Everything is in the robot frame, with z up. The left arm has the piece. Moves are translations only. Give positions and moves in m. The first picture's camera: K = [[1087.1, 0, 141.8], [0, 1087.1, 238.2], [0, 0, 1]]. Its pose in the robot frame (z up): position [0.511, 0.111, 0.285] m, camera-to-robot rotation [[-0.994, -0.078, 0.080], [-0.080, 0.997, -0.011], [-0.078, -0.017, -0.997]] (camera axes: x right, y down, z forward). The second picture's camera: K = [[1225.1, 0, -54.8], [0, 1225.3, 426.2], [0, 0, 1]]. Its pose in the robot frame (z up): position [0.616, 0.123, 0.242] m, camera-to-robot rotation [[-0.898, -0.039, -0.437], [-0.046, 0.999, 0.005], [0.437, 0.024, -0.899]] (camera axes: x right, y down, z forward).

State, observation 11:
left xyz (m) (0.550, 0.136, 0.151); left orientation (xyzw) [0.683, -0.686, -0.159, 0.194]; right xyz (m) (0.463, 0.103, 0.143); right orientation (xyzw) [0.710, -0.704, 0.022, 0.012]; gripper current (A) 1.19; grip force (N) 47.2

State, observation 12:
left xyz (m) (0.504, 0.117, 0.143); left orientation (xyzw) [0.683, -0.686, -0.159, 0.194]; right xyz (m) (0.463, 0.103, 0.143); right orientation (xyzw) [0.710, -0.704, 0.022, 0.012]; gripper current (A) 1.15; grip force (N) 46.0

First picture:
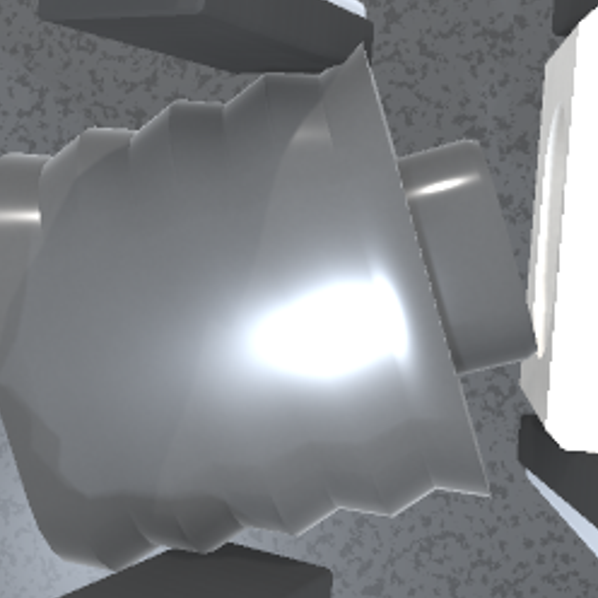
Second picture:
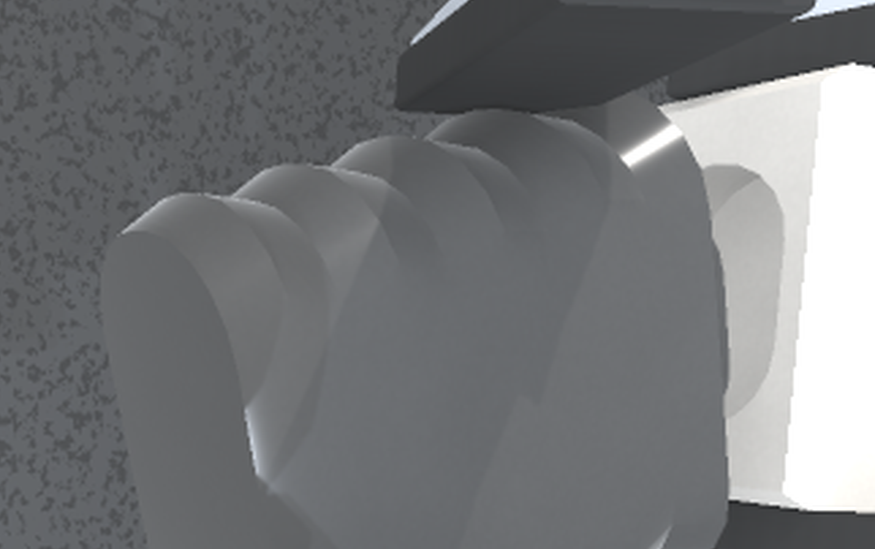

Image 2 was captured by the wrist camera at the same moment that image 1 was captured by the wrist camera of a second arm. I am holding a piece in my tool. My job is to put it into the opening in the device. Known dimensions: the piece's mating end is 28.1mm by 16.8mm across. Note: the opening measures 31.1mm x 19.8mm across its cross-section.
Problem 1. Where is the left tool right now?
(0.504, 0.117, 0.143)
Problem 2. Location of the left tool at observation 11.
(0.550, 0.136, 0.151)
